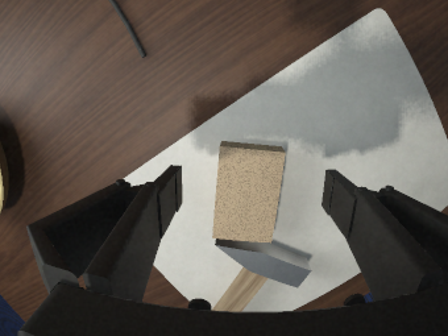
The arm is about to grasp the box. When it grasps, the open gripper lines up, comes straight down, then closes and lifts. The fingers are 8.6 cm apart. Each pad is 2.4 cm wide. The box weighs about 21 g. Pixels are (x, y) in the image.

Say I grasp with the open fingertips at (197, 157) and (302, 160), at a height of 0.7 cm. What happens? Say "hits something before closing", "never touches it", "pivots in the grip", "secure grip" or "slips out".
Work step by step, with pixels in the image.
Way in: clear.
The fingers overlap it by 1.3 cm from their tips.
Width at the pads: 5.1 cm
Once gripped, the pads press on it head-on.
Weight: about 21 g
Center of mass: (246, 193), 3.1 cm horizontally from the middle of where it's gripped
The pads can hold that.
Answer: secure grip
